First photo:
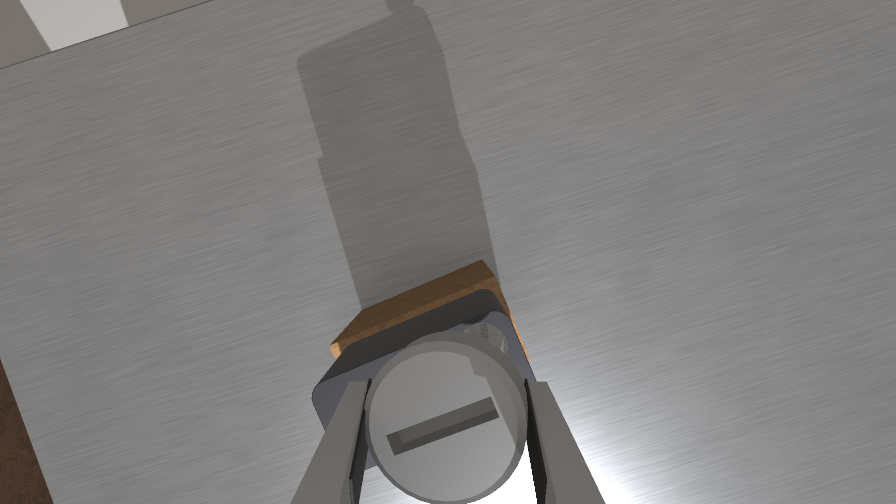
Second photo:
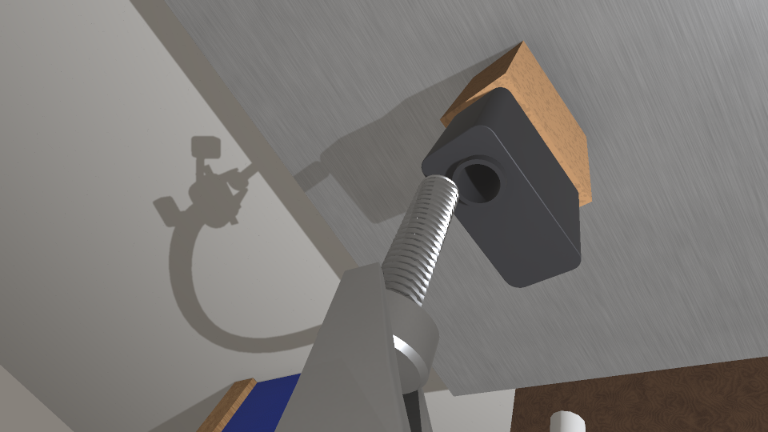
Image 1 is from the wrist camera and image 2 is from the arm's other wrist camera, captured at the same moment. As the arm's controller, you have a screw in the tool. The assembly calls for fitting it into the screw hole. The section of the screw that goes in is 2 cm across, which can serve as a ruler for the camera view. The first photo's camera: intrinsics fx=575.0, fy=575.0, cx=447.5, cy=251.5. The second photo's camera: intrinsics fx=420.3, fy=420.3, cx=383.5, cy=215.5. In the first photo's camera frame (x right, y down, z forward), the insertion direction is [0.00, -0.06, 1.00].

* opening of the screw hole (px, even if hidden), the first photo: (473, 382)
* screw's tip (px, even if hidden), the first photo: (483, 347)
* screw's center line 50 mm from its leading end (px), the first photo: (466, 379)
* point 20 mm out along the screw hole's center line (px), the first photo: (476, 397)
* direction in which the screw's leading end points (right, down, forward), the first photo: [0.16, -0.03, 0.99]
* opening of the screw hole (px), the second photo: (478, 184)
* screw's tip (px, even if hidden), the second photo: (439, 190)
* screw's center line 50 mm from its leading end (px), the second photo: (408, 266)
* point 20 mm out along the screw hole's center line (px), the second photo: (470, 203)
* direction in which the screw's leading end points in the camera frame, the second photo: [0.33, -0.63, 0.70]
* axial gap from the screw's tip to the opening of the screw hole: 9.3 mm
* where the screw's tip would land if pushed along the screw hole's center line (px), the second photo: (444, 182)
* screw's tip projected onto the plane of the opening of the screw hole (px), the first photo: (481, 342)

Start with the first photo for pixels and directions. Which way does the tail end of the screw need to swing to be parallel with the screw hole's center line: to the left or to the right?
right

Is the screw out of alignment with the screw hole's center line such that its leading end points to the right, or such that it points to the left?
right

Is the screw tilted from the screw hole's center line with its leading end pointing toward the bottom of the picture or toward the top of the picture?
down

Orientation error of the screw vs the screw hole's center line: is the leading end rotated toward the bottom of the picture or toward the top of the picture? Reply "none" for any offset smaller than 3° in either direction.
none

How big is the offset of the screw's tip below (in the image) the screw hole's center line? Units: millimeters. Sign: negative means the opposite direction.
-16.3

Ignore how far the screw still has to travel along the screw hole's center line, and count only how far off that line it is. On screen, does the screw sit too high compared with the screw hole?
Yes

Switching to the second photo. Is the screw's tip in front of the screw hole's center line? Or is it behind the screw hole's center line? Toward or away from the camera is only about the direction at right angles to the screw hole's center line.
behind
